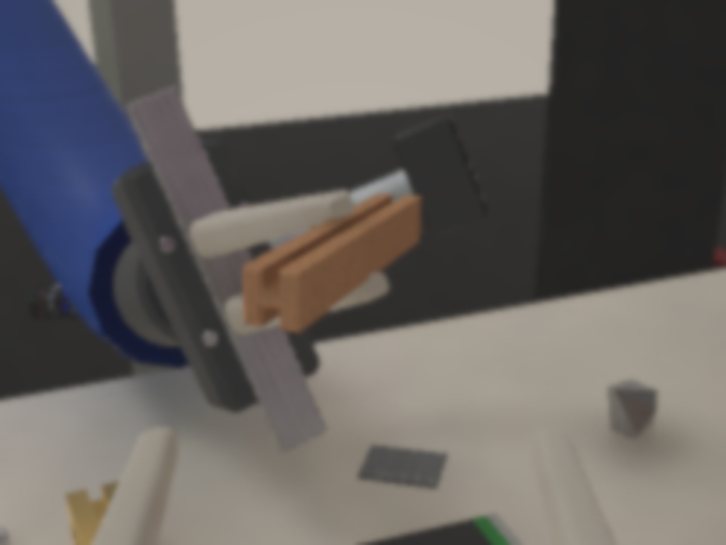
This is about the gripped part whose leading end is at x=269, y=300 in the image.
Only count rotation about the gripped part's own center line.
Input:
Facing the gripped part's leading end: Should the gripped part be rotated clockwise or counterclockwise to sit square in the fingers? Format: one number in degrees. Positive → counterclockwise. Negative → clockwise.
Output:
26

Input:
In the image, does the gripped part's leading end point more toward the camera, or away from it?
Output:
toward

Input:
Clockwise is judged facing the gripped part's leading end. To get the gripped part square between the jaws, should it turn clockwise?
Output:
no

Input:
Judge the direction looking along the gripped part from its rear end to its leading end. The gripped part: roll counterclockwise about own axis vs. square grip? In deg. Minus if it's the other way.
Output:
26

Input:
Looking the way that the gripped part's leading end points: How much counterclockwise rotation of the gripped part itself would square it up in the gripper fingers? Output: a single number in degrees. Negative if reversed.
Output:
-26
